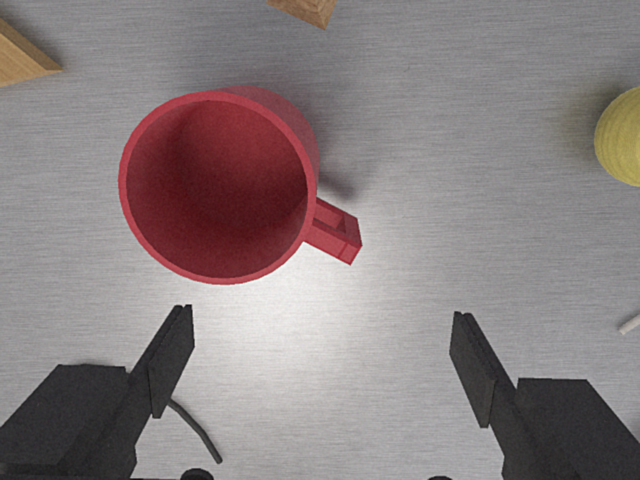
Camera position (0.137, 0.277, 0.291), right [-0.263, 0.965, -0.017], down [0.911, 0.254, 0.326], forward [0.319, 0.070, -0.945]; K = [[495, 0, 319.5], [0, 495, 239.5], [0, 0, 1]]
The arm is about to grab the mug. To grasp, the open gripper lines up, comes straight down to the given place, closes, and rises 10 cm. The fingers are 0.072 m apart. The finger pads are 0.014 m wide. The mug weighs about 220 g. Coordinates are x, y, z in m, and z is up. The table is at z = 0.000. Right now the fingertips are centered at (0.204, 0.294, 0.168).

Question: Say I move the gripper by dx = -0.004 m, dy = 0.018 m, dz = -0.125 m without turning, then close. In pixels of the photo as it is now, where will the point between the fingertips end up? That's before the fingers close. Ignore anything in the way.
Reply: (360, 211)

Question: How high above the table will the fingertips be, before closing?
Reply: 0.043 m

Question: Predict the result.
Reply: It's held firmly, and lifts cleanly.
